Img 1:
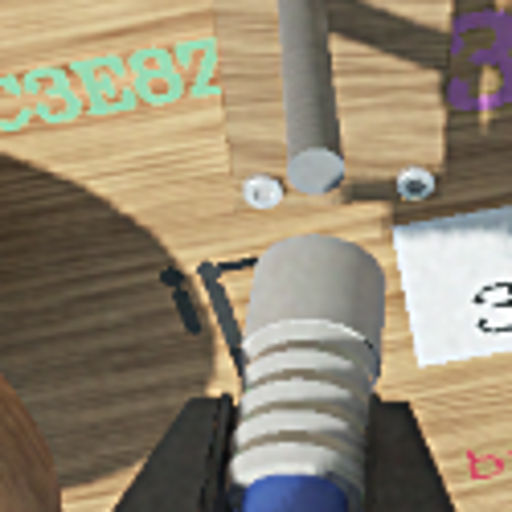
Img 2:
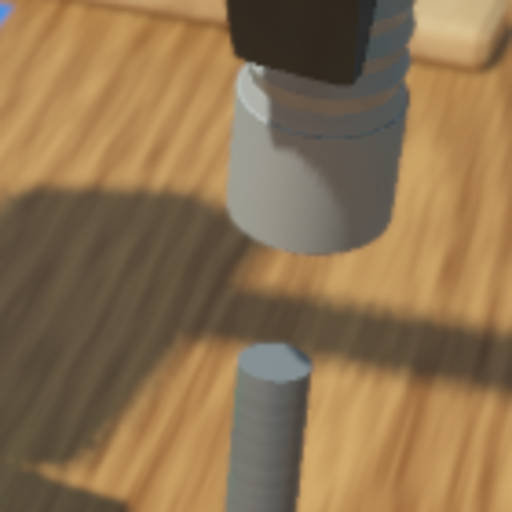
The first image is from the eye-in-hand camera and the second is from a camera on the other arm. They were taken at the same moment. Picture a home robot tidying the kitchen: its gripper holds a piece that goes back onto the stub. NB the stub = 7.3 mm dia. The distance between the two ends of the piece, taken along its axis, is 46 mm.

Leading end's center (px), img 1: [320, 279]
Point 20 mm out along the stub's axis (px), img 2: [292, 175]

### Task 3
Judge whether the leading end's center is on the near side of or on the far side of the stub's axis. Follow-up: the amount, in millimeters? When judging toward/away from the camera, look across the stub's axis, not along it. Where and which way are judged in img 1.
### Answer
Far side, 2.0 mm

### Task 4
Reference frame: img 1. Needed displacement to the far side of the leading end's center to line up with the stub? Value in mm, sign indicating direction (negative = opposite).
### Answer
-2.0
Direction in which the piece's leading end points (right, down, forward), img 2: [-0.03, 0.76, 0.65]
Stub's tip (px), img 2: [275, 362]
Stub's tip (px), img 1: [316, 172]

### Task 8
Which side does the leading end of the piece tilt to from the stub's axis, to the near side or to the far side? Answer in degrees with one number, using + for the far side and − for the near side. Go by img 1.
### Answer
-3
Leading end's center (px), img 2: [309, 207]
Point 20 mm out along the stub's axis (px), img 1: [326, 281]
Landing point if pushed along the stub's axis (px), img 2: [292, 370]
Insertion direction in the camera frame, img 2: [-0.03, 0.85, 0.52]
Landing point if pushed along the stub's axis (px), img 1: [312, 185]
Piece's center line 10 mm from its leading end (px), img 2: [319, 116]

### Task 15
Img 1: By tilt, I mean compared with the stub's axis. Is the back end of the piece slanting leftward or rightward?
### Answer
It slants leftward.
